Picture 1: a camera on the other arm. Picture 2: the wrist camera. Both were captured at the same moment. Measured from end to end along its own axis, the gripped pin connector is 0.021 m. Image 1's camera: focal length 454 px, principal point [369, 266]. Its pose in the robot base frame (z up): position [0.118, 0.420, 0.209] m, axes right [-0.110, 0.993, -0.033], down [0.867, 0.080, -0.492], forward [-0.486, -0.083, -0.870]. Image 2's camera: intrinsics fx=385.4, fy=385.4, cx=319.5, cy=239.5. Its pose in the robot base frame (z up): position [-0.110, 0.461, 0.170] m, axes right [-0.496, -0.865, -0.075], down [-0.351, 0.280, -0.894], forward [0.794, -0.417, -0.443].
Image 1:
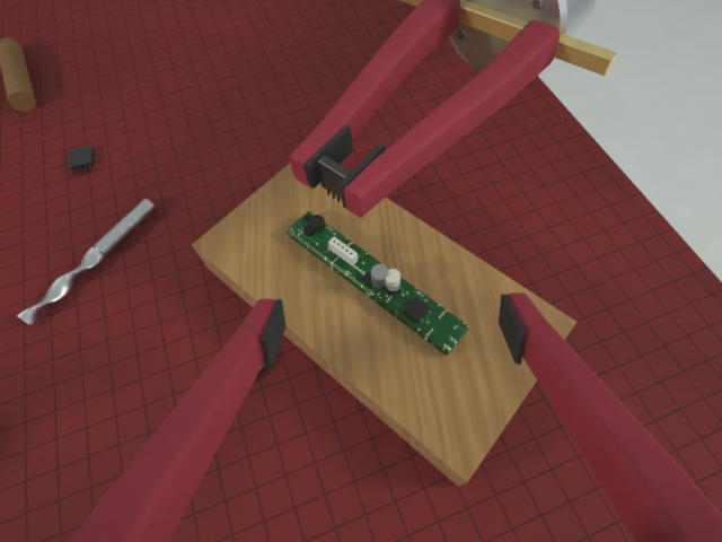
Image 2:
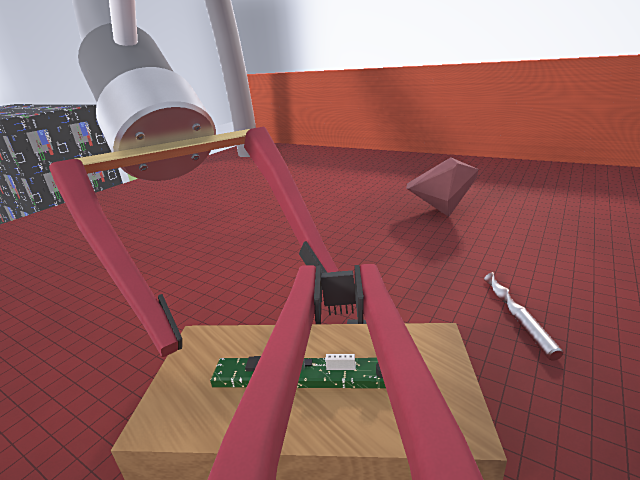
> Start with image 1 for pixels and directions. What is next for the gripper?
Roll the gripped pin connector 3 degrees clockwise, as seen from its upper end. Shift the gripped pin connector 1 mm to the left and 4 mm toward the viewer. Then guide it straight in.
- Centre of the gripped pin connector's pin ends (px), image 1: [338, 201]
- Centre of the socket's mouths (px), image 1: [342, 247]
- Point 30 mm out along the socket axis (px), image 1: [336, 206]
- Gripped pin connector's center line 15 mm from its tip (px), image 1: [336, 177]
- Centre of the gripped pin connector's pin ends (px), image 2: [341, 314]
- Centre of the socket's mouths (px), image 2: [340, 356]
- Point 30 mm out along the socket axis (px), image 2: [336, 305]
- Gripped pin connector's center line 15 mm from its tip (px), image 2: [338, 285]
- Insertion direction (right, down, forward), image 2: [0.08, 0.89, 0.44]
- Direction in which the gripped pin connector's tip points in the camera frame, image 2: [0.12, 0.89, 0.44]
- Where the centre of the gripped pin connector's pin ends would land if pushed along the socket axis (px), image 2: [344, 361]
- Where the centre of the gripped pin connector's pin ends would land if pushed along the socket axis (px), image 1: [344, 239]
